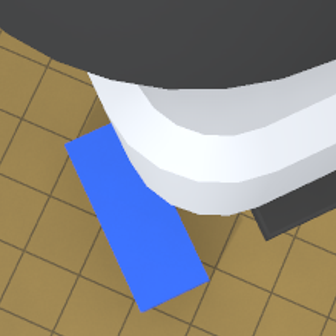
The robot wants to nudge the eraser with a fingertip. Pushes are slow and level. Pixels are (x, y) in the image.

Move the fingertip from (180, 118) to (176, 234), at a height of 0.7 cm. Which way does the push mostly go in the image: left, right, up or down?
down

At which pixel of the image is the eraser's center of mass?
(137, 213)

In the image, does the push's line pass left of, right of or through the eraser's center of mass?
Right of it

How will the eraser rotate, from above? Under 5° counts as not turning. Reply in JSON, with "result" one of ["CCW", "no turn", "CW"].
{"result": "CW"}
